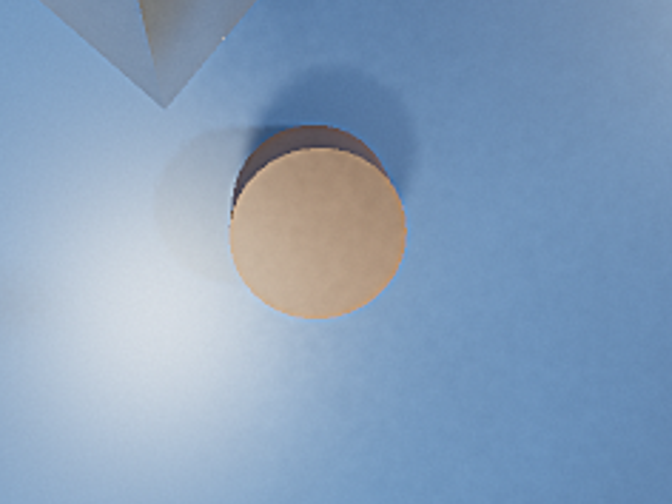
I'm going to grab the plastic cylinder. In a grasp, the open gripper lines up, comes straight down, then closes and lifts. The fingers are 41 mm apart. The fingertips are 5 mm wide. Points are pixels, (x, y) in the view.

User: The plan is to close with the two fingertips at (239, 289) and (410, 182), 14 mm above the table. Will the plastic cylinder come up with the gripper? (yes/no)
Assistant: yes
